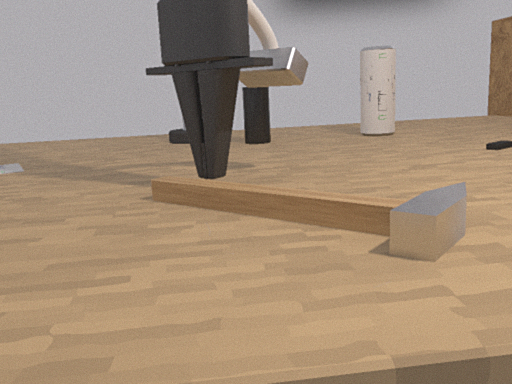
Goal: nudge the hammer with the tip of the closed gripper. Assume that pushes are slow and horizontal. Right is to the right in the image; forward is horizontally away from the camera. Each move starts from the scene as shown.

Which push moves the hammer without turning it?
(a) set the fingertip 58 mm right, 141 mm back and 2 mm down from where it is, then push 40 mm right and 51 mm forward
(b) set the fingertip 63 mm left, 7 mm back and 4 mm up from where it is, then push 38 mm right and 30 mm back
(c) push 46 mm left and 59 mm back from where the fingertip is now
(b)

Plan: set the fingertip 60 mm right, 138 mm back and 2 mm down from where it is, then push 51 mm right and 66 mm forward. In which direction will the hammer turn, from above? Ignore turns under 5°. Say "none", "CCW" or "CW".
CW

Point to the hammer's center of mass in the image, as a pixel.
(406, 215)
